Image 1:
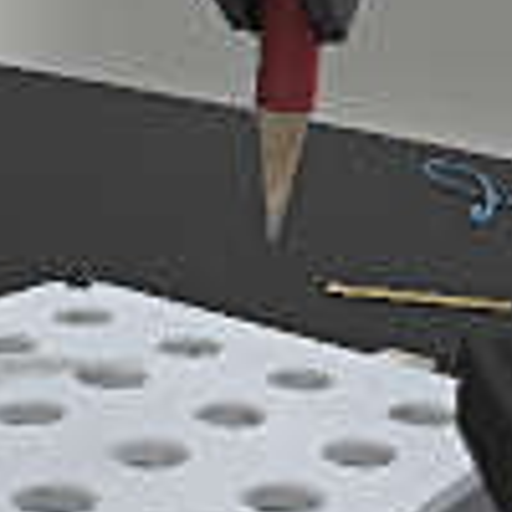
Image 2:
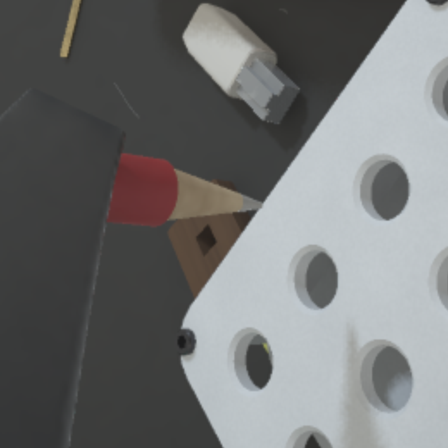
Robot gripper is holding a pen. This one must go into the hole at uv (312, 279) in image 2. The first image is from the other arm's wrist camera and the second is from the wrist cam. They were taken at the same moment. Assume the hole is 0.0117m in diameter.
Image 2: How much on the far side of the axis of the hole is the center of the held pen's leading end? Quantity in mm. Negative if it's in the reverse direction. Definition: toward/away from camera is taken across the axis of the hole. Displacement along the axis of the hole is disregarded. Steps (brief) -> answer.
Image 2: leading end at [260, 205], hole at [312, 279]
Image 1: leading end at [271, 239], hole at [185, 345]
Let g be the gap along the axis, d the offset away from image 2's camera, and s the offset downward in image 2
s ≈ -13.0 mm
In image 2 it looks 9.5 mm out along the axis: 0.66 g + 0.75 d + 0.04 s = 9.5
In image 1 it looks 20.3 mm out along the axis: 0.95 g + 0.31 d - 0.05 s = 20.3
Solving: g = 22.9 mm, d = -6.8 mm
Final answer: -6.8
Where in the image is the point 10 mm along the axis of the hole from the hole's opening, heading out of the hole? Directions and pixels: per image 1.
[189, 293]
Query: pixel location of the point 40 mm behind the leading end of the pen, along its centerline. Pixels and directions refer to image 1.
[292, 19]
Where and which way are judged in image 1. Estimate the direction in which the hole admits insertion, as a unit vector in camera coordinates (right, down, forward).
[-0.06, 0.96, 0.27]
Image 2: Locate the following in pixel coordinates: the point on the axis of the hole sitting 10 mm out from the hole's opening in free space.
[278, 278]
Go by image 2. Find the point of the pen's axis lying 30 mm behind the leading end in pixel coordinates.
[128, 188]
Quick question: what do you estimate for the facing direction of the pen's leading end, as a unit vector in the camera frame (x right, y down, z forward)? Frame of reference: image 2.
[0.73, 0.20, 0.66]
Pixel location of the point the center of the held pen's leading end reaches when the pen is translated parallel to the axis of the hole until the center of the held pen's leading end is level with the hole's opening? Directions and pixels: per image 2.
[341, 215]
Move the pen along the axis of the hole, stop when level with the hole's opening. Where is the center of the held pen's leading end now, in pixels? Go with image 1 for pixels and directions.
[259, 358]
